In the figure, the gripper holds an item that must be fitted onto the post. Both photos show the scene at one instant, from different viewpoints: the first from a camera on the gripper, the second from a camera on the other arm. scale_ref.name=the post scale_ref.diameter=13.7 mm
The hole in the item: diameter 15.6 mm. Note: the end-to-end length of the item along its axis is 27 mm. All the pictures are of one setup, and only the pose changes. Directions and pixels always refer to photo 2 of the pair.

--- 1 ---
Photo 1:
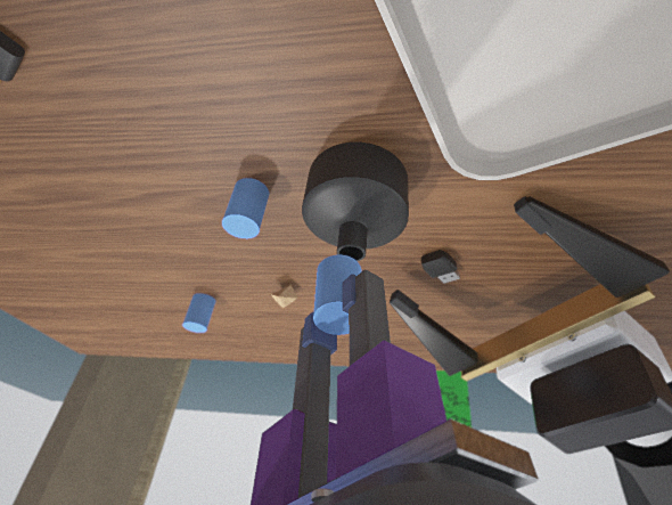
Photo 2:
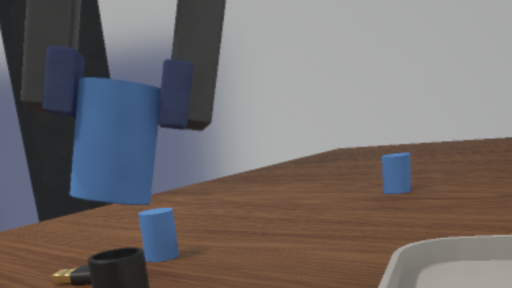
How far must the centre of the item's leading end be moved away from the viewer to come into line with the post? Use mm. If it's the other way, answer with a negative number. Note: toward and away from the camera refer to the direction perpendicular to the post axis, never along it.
-5.4

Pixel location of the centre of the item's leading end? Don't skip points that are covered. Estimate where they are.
[110, 200]

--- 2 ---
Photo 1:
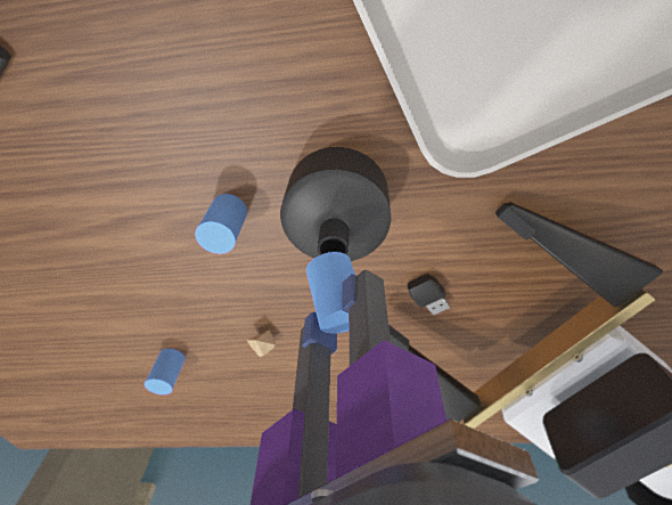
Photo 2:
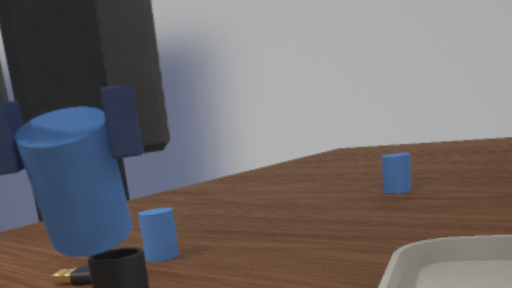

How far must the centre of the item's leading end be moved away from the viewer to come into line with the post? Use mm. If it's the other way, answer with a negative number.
0.6

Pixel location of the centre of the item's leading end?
[92, 233]

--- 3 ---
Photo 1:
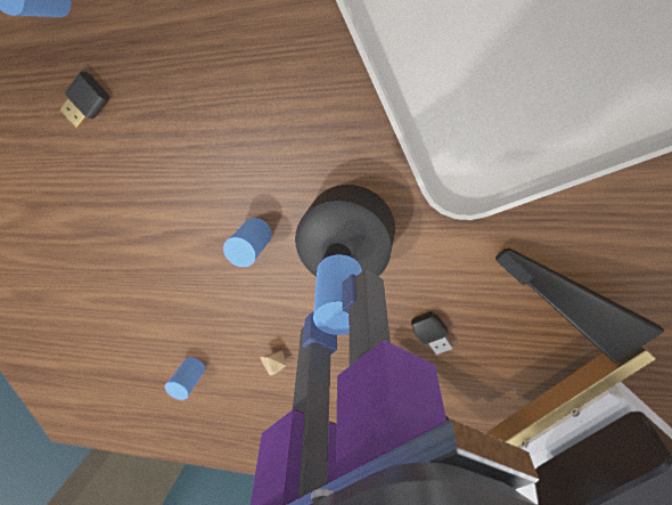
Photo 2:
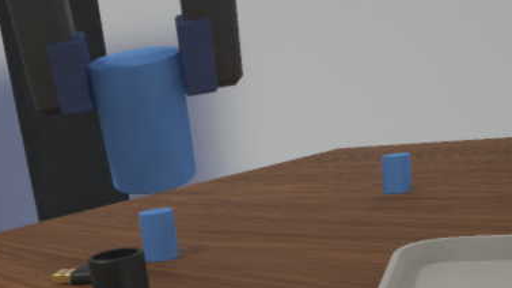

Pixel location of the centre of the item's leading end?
[155, 177]

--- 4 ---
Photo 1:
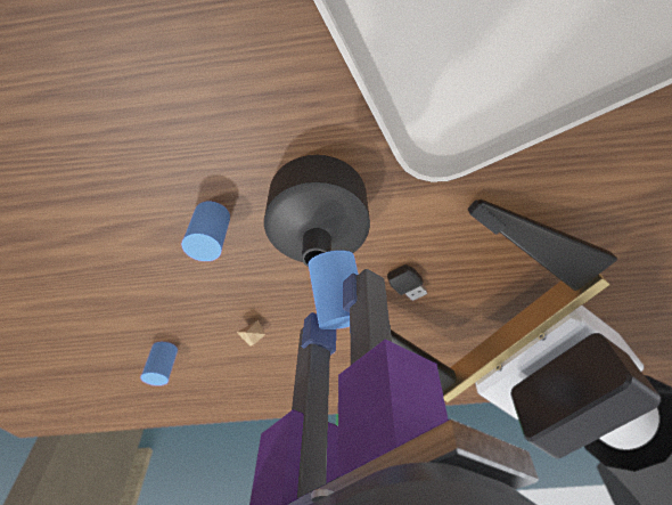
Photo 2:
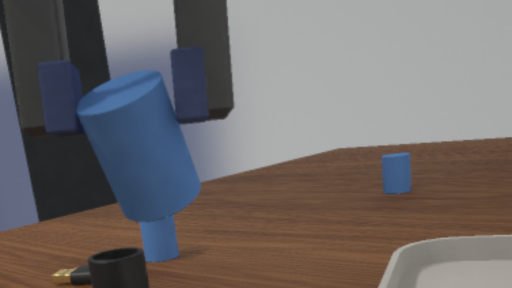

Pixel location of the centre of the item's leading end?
[161, 198]

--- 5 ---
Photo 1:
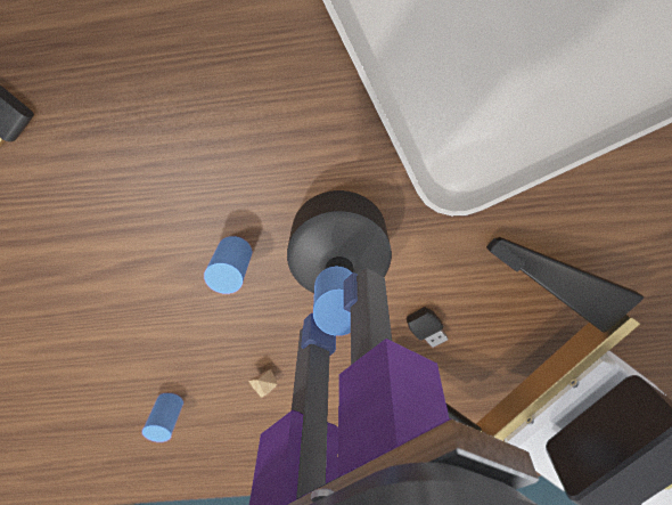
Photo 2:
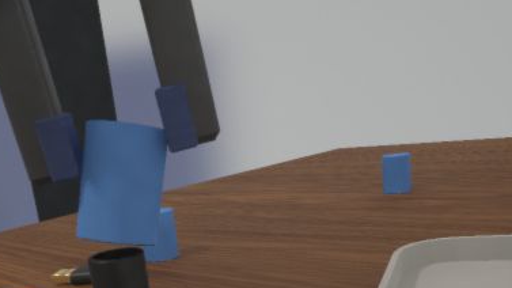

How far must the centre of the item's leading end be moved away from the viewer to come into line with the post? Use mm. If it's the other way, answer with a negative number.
-2.1

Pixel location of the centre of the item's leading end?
[116, 240]

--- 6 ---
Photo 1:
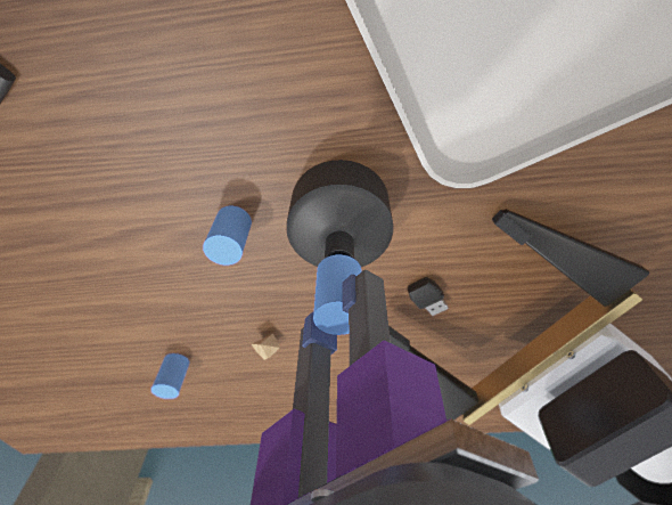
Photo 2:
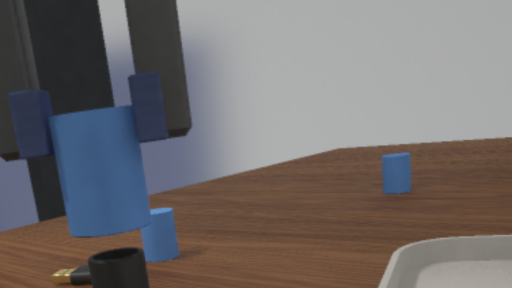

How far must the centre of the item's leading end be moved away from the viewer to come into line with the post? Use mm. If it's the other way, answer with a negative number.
0.0

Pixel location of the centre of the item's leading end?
[111, 228]
